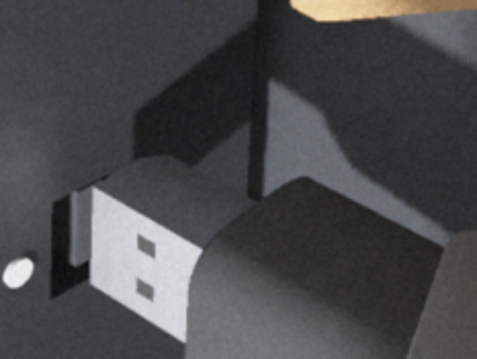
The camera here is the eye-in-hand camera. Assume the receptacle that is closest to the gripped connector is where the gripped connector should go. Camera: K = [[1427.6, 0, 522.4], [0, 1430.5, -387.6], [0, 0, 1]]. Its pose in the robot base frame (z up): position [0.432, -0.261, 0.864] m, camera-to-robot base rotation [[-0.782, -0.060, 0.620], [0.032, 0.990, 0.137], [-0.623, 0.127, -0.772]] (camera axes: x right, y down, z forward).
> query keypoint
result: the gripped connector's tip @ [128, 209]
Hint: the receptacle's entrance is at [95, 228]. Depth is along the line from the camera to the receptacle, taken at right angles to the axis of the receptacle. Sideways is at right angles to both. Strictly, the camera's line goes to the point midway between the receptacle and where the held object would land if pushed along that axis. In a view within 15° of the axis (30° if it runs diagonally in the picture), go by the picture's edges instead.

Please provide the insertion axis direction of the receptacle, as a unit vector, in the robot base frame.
[0.99, -0.16, 0.00]

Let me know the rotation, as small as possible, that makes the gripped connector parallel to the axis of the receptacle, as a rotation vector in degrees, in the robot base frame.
[1, 6, 0]

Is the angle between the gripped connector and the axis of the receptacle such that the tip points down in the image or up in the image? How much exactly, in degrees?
5 degrees down

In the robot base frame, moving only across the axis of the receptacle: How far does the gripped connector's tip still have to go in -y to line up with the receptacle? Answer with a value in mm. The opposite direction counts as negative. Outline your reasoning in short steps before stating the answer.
Move down in the image ≈ 2.4 mm, along [0.10, 0.62, 0.78]
Move away from the camera ≈ 1.4 mm, along [0.13, 0.77, -0.63]
y: 2.4 × 0.62 + 1.4 × 0.77 = 2.6 mm
So: -2.6

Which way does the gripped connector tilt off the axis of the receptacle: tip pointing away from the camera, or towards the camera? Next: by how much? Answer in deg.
4 degrees towards
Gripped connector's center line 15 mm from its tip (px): [280, 297]
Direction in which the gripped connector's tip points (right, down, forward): [-0.84, -0.20, 0.50]
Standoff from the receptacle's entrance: 2.6 mm
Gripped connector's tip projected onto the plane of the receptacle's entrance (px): [106, 192]
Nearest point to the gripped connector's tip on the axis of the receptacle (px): [116, 245]
